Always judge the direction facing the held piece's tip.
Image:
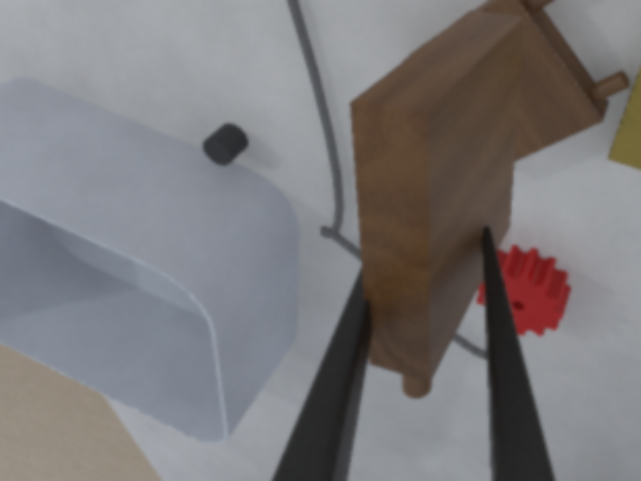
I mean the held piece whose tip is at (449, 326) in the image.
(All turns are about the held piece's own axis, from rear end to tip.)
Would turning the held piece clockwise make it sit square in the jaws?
Yes
